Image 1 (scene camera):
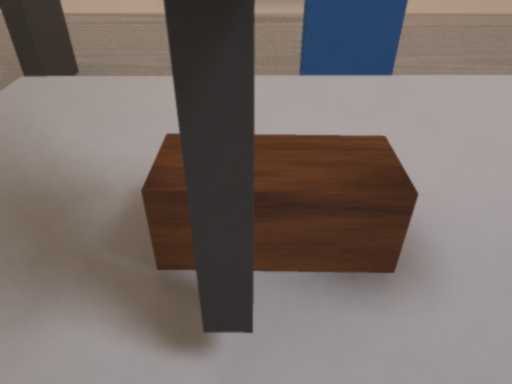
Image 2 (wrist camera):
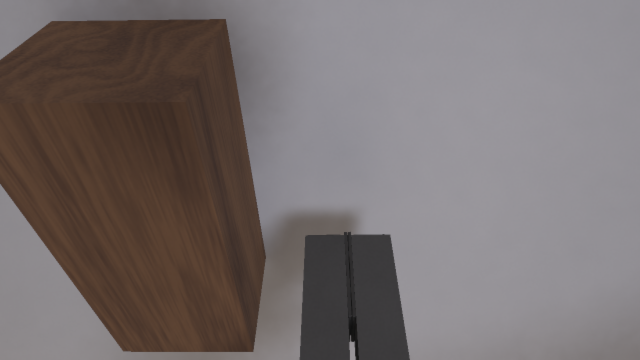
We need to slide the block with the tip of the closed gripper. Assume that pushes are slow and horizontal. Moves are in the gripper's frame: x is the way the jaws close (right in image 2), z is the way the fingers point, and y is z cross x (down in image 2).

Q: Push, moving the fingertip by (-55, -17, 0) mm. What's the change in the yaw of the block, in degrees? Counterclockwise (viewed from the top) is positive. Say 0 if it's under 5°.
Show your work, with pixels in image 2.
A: The push goes from (347, 245) to (173, 213).
In image 2, it goes mostly left.
The center of mass is at (166, 210).
The push's line passes through the center of mass.
Pushing left, through the center of mass, slides it with almost no turn.
Answer: 0

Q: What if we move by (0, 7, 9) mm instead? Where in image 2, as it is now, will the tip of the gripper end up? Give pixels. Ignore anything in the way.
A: (345, 239)

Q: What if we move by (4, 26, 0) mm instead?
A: (355, 289)

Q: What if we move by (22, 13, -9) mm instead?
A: (410, 289)

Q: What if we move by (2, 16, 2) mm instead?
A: (352, 268)
